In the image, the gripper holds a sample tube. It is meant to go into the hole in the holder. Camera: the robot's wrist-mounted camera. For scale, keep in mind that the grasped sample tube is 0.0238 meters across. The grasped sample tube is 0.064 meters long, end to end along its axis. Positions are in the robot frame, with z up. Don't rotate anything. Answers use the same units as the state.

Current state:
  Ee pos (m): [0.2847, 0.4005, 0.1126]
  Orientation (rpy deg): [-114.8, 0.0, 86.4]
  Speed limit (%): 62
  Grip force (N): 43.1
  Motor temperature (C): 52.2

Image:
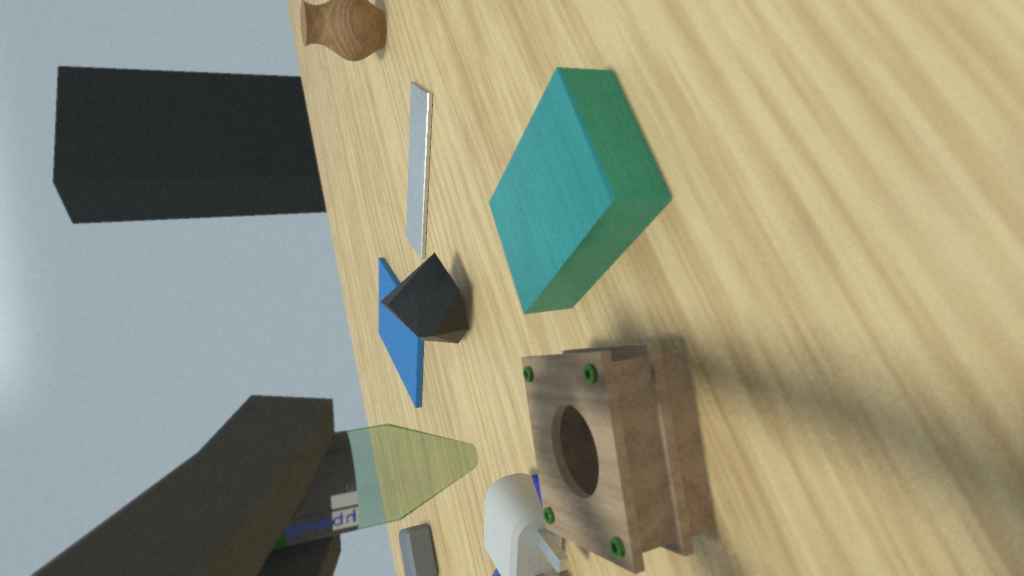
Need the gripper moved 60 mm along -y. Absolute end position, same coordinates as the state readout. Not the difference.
[0.2847, 0.3405, 0.1126]
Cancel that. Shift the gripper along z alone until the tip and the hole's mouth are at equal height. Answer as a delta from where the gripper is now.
[0.0000, 0.0000, -0.0309]
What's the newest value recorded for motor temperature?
52.2 C
